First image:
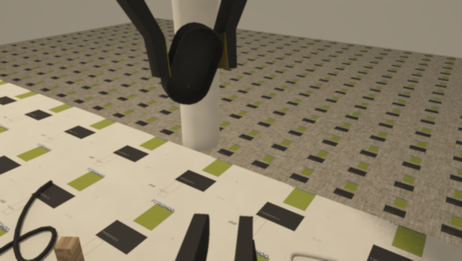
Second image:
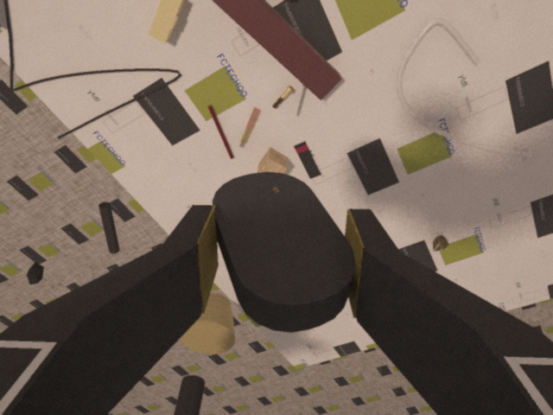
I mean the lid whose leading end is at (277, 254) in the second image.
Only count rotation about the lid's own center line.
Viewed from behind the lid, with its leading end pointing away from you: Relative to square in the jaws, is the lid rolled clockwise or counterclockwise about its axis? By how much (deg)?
22° counterclockwise

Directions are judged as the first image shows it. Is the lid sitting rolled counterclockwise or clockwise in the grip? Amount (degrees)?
22° clockwise

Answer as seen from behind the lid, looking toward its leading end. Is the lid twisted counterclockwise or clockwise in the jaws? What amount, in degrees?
22° counterclockwise
